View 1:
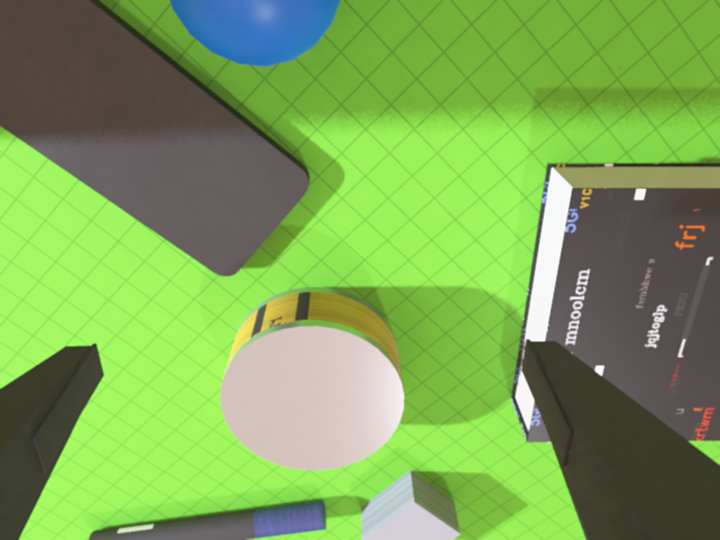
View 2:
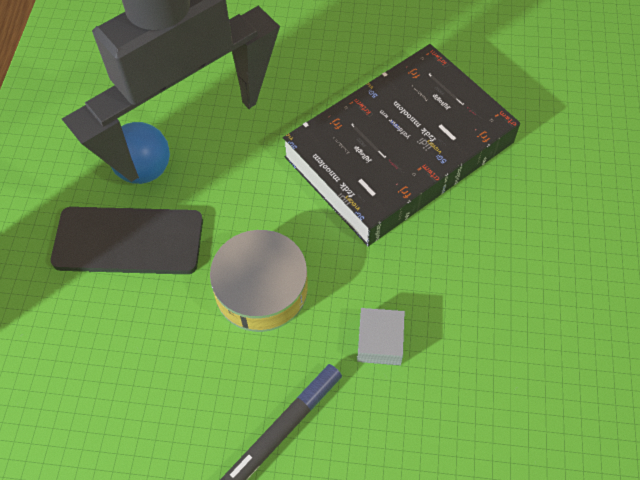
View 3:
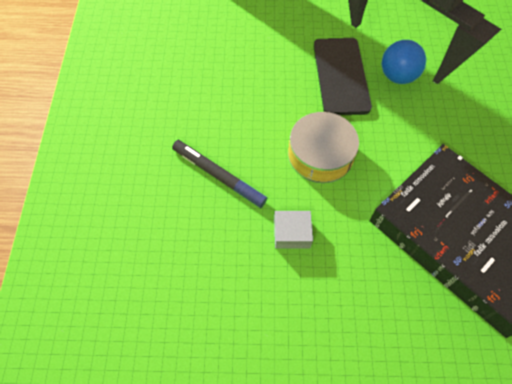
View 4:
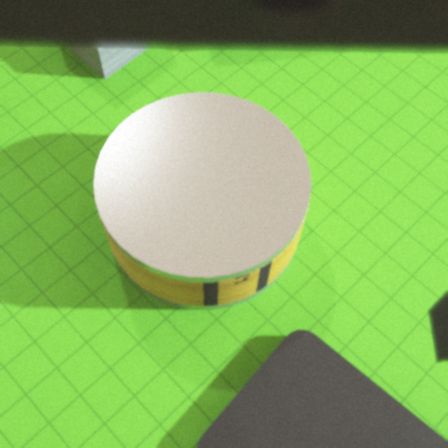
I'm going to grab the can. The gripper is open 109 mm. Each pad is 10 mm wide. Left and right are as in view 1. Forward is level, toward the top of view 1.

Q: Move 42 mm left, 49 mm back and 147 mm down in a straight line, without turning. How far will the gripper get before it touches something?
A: About 138 mm
